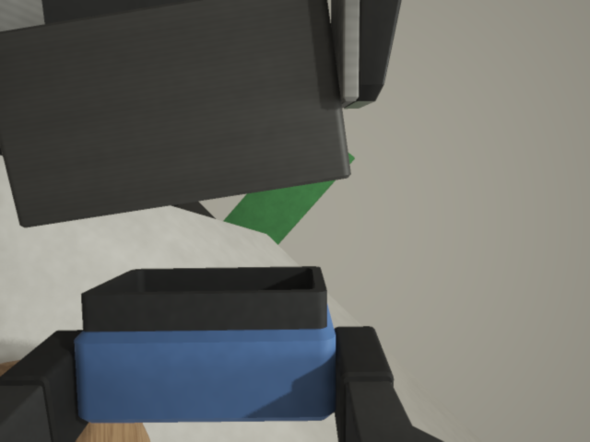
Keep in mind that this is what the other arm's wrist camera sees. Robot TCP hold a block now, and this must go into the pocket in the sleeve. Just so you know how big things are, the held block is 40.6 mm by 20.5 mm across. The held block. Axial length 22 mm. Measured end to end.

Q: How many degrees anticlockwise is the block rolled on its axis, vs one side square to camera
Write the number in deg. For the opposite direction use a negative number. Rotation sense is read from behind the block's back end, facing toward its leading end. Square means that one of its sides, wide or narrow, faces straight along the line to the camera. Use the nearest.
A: -13
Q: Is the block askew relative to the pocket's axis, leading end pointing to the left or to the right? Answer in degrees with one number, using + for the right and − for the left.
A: 8
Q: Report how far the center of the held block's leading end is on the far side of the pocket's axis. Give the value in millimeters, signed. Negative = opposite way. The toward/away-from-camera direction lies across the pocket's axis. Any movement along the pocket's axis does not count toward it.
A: -29.5
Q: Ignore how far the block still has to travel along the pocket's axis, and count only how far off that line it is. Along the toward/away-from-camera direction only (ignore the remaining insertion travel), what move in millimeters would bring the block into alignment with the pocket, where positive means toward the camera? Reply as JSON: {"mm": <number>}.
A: {"mm": -29.5}
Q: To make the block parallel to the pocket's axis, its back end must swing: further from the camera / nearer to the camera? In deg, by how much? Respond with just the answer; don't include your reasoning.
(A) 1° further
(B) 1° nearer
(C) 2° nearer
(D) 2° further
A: D
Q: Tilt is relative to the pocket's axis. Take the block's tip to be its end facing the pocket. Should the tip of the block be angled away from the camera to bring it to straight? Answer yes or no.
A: no
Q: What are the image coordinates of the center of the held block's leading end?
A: (202,197)
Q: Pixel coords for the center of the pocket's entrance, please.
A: (215,278)
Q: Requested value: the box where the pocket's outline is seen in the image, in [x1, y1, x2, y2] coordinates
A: [93, 267, 315, 292]
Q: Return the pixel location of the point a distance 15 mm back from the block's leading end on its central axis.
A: (182,90)
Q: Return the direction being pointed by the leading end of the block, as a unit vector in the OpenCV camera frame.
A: [0.15, 0.98, 0.13]
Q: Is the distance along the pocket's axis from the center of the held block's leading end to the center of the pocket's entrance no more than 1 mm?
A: no
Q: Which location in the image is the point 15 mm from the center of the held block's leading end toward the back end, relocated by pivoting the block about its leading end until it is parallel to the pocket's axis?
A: (198,90)
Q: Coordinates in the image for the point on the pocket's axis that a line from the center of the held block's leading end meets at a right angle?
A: (213,195)
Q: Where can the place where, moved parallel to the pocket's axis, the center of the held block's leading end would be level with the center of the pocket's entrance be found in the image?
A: (206,320)
